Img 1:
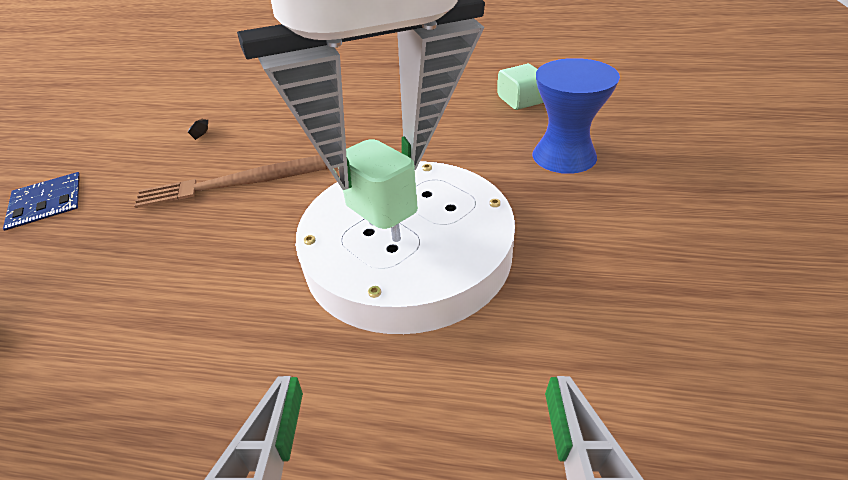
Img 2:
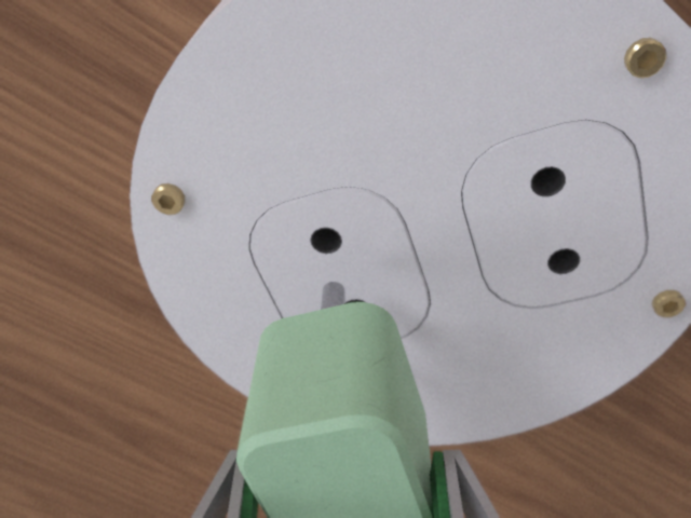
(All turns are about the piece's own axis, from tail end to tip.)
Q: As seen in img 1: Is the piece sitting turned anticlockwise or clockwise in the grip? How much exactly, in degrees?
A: Anticlockwise, 17 degrees
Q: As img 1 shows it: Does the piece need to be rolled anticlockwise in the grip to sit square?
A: No
